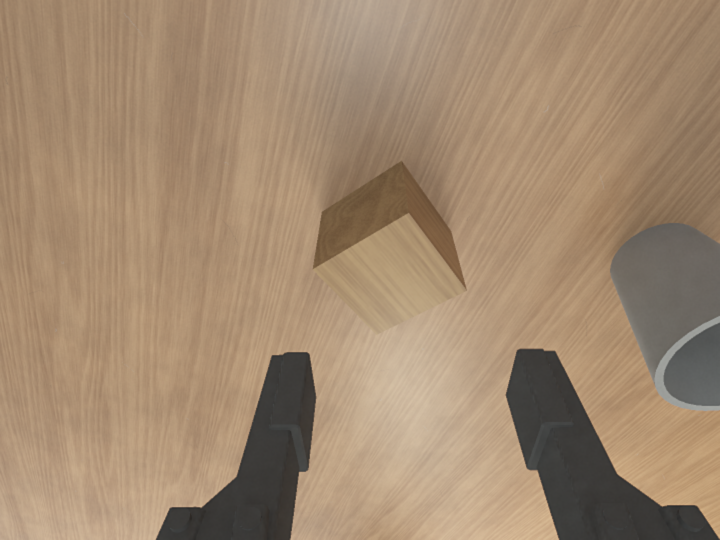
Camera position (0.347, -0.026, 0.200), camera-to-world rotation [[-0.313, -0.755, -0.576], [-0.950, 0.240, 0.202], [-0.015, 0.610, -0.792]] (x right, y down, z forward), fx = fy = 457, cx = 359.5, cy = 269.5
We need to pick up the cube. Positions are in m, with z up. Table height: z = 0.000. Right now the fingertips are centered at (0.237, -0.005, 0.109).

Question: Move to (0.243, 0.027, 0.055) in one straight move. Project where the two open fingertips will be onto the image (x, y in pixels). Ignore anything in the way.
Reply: (248, 277) and (395, 274)

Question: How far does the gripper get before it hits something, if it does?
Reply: All the way
